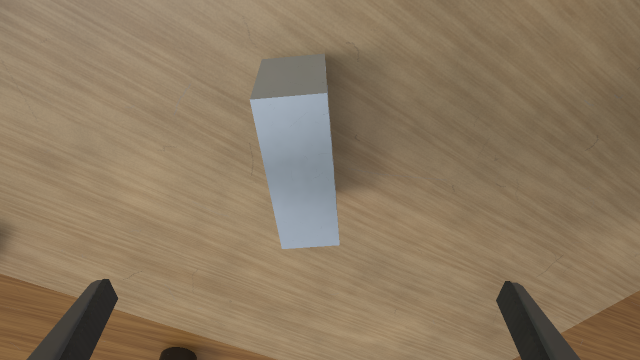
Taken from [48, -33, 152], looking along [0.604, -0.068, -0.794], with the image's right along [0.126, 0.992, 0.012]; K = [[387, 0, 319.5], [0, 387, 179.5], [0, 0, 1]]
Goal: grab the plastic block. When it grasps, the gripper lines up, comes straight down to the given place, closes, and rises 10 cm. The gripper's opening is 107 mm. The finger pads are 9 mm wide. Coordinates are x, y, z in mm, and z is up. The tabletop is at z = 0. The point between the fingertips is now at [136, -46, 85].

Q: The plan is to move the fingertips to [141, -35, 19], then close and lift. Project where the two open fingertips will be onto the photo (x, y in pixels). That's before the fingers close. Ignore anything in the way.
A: [211, 160] and [466, 163]

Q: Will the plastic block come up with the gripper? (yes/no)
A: yes

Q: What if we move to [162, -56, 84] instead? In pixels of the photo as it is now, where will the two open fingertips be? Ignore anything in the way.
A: [121, 337] and [456, 338]

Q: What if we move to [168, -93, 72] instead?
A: [45, 323] and [343, 324]

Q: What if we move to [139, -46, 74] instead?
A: [133, 264] and [484, 266]

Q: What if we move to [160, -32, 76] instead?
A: [199, 306] and [521, 307]

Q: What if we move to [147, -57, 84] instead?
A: [98, 310] and [457, 311]
